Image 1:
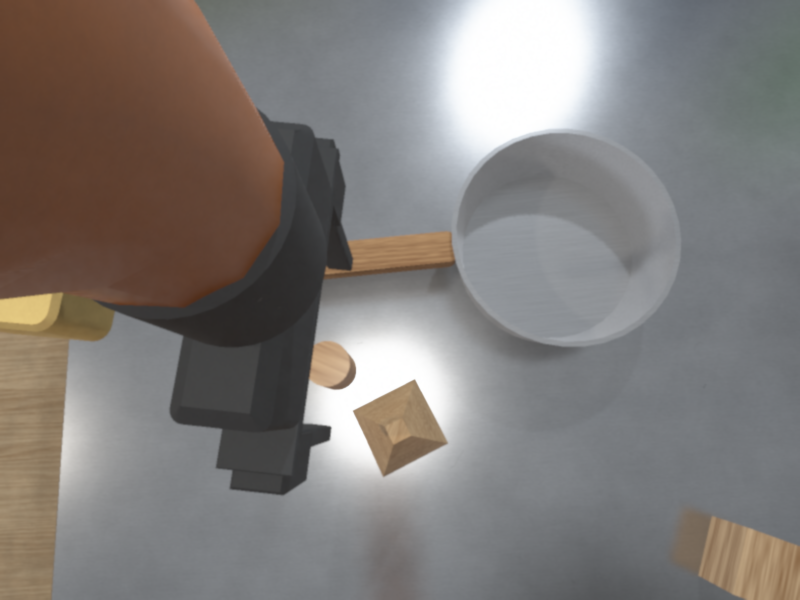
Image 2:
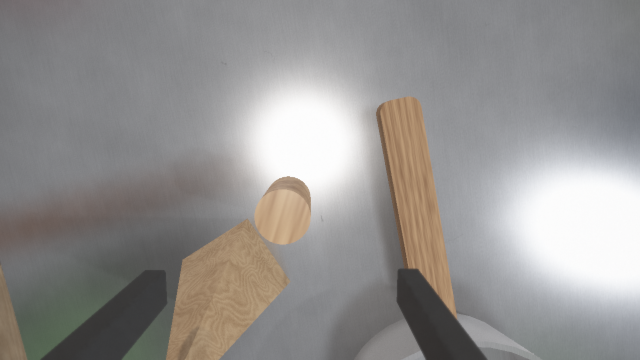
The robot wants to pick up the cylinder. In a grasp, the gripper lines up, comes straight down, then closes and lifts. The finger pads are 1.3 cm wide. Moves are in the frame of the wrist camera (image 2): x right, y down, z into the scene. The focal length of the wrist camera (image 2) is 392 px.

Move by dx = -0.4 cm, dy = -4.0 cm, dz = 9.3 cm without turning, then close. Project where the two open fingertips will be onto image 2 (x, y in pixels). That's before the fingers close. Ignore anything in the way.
[221, 176] and [359, 176]

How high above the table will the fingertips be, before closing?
2.6 cm

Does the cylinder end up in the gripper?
No.

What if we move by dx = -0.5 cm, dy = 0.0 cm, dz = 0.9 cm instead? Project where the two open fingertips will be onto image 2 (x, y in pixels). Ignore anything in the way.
[164, 279] and [378, 278]

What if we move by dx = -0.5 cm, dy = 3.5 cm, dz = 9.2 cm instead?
[220, 303] and [358, 302]
